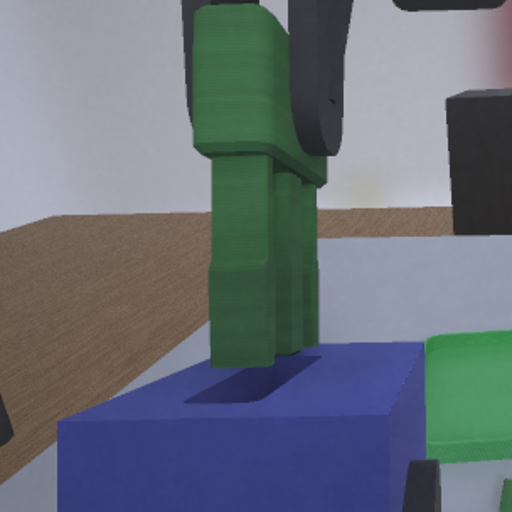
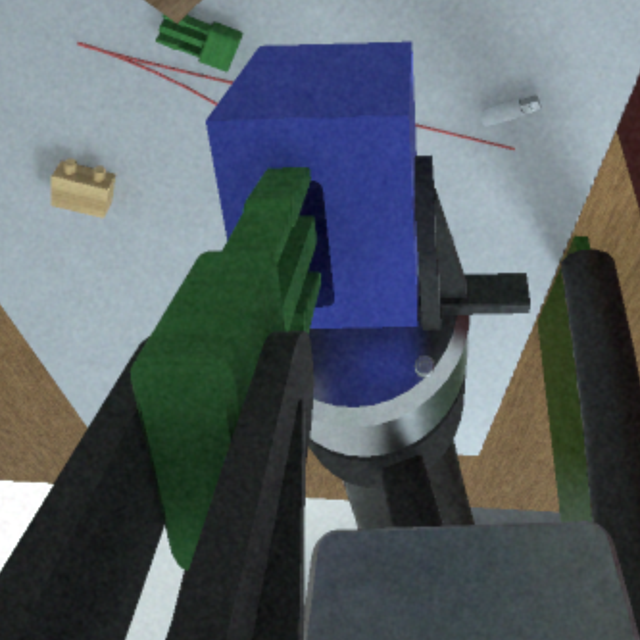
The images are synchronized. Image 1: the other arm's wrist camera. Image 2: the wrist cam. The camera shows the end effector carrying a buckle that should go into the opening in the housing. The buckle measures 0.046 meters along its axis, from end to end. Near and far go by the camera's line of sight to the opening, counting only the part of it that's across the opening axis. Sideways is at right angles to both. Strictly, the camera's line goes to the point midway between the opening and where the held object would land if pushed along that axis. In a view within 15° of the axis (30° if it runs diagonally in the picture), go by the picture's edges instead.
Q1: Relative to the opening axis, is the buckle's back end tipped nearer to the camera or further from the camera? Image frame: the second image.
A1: nearer

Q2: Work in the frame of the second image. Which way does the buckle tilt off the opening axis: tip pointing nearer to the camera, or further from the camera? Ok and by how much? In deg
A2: further, 3°

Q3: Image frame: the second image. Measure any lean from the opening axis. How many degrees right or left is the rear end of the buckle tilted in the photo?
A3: 2° left.

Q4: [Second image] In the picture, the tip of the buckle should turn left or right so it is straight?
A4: left

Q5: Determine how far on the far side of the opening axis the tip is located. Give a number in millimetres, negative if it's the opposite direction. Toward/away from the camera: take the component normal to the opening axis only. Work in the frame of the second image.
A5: -5

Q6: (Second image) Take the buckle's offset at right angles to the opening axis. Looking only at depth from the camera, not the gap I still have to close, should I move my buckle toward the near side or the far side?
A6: Toward the far side.

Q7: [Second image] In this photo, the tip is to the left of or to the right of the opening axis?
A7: left

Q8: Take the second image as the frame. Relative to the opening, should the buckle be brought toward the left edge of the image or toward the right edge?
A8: It should be brought toward the right edge.

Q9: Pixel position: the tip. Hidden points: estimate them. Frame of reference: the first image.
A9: (272, 355)

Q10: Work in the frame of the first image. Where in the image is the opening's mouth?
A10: (264, 375)

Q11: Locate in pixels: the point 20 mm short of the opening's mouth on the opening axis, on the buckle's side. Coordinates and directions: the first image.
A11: (263, 229)

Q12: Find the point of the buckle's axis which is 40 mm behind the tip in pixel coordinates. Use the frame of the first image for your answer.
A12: (270, 90)

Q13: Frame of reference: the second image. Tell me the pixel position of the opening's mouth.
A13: (304, 247)

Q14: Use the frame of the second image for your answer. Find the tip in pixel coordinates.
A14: (294, 227)

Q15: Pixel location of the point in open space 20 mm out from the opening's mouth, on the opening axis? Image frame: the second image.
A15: (280, 332)

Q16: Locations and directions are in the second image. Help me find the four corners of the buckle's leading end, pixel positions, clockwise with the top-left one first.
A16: (266, 167), (309, 167), (321, 284), (280, 284)

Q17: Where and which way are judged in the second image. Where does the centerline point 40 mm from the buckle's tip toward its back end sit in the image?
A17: (217, 426)

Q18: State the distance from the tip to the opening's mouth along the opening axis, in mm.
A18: 2 mm

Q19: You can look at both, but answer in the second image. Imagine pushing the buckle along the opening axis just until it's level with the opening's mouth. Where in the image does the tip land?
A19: (296, 222)

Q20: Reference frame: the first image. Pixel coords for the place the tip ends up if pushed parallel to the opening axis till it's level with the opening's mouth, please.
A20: (272, 366)

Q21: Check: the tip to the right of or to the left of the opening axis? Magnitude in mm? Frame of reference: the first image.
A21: right, 1 mm

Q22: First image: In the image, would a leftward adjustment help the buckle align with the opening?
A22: Yes
